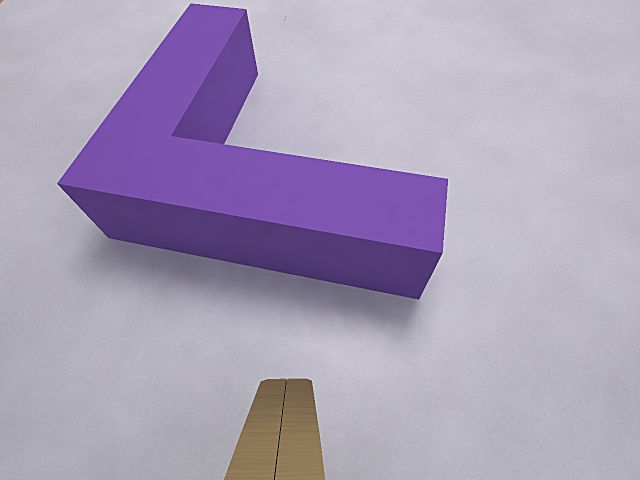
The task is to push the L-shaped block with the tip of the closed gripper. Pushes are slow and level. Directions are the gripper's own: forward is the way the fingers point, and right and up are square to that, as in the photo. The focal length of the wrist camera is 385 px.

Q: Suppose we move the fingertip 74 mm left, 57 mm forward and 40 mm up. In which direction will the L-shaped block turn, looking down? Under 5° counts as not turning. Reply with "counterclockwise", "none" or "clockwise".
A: clockwise
